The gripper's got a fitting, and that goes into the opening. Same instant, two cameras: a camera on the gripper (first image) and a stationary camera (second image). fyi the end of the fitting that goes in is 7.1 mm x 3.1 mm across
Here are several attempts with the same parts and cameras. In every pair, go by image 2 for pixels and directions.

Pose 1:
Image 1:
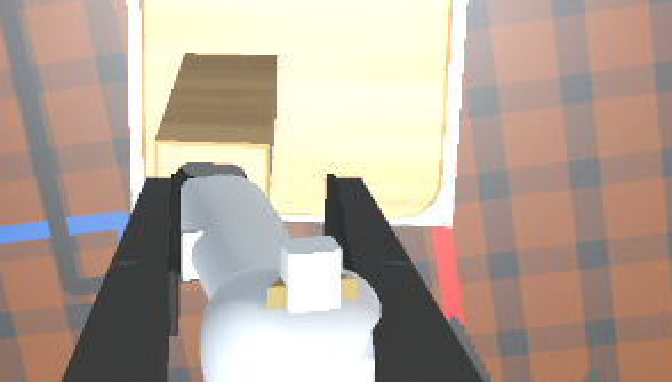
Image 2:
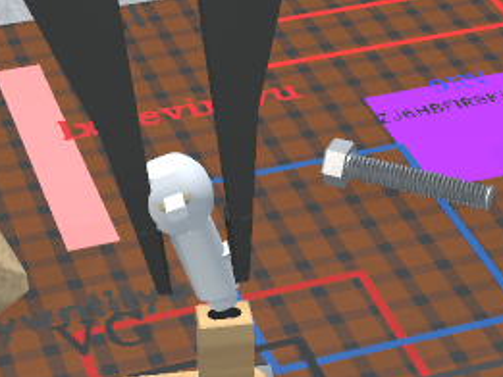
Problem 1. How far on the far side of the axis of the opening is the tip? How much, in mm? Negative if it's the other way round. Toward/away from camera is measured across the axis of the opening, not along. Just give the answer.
-0.1

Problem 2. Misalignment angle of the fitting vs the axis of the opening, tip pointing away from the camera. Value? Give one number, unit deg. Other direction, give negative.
2

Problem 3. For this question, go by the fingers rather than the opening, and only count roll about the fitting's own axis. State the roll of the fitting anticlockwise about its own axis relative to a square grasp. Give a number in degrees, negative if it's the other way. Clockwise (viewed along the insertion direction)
0
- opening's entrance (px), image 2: (224, 313)
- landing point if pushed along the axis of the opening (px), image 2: (226, 313)
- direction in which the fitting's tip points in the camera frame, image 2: [0.30, 0.66, 0.68]

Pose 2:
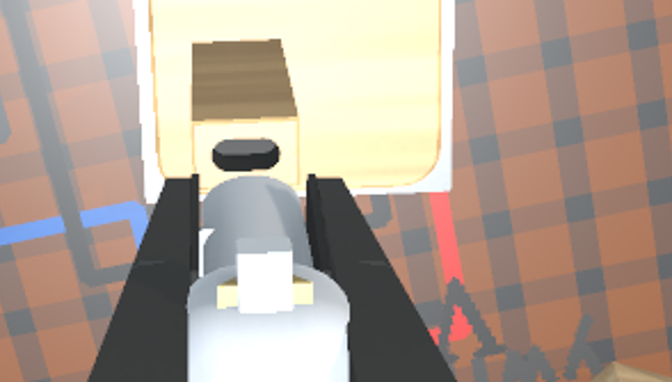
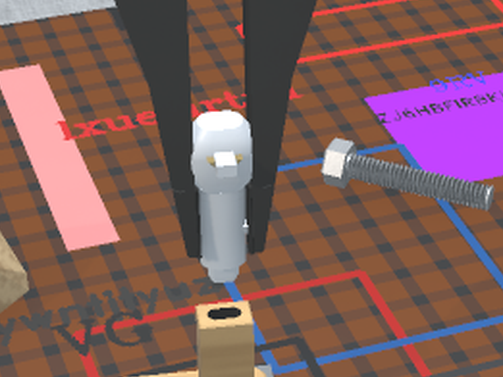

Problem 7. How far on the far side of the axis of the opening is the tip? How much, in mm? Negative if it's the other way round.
-0.3

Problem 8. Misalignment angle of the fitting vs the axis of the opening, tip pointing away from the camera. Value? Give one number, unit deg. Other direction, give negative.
0

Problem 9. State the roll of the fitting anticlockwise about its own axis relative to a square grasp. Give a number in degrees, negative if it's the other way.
2
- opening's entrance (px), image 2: (224, 313)
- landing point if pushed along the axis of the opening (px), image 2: (224, 314)
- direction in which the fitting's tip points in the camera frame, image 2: [0.00, 0.73, 0.68]

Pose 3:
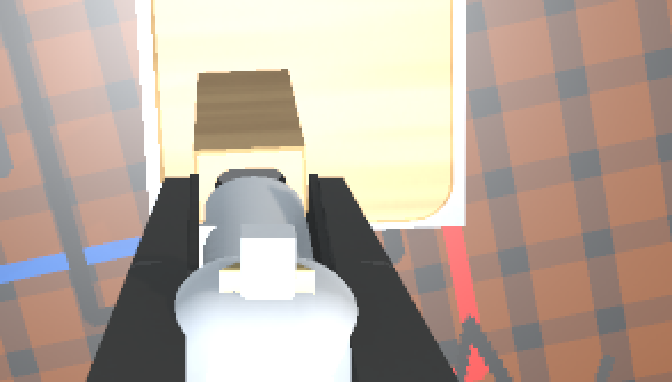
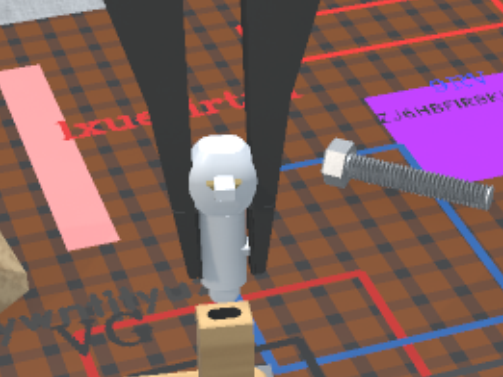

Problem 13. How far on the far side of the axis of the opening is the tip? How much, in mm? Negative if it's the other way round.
-1.4

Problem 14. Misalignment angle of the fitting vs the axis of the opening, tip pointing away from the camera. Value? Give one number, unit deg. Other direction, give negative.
0

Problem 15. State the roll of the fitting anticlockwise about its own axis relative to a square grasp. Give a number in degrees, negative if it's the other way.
0
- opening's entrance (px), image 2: (224, 313)
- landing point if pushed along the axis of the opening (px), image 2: (224, 317)
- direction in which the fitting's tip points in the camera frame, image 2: [0.00, 0.73, 0.69]
